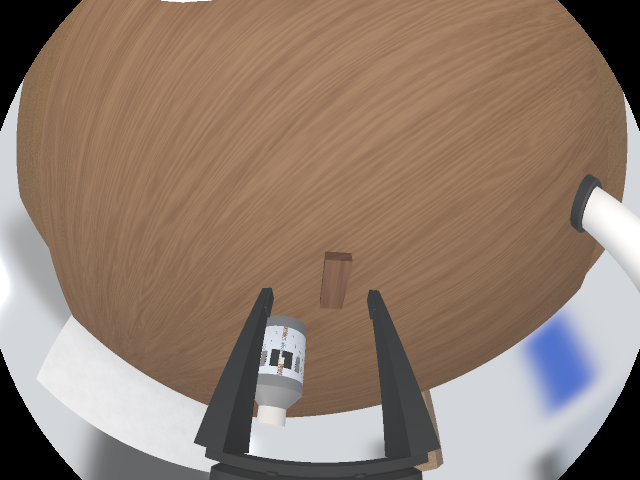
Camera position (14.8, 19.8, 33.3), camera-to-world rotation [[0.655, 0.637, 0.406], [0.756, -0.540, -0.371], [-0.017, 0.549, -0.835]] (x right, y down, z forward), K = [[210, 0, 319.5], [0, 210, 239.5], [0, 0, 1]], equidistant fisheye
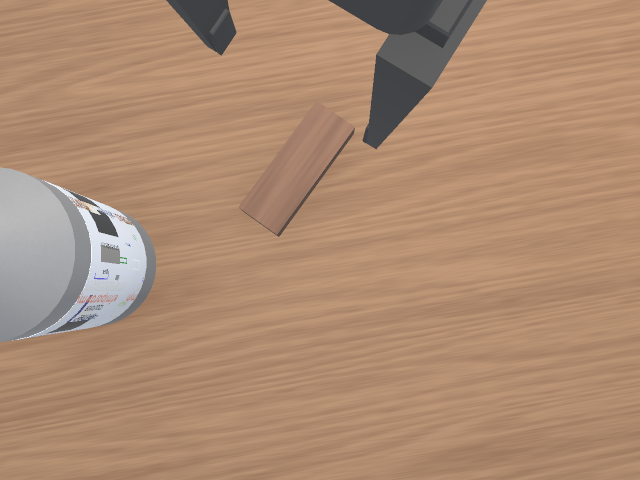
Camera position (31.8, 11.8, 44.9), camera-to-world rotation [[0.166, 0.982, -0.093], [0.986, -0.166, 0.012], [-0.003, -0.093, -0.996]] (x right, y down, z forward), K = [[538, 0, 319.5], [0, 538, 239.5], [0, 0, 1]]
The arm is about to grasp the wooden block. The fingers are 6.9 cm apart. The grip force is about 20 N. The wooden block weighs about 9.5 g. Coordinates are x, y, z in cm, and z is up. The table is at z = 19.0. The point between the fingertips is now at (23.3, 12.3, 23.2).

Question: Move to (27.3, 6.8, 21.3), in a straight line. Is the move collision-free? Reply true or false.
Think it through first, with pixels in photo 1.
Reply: Path of the gripper's tip: (320, 294) to (305, 323)
Height above the table: 4.2 cm to 2.3 cm
Nothing is in the way.
Answer: true

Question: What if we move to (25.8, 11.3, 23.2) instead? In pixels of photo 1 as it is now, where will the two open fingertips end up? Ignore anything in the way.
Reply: (288, 314) and (373, 315)

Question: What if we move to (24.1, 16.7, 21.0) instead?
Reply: (327, 250) and (415, 251)

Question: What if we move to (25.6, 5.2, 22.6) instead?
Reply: (247, 328) and (316, 333)

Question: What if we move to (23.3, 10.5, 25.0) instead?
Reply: (253, 321) and (350, 325)

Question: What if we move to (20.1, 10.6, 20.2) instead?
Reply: (238, 253) and (322, 256)

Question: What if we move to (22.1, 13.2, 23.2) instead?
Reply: (268, 278) and (369, 280)
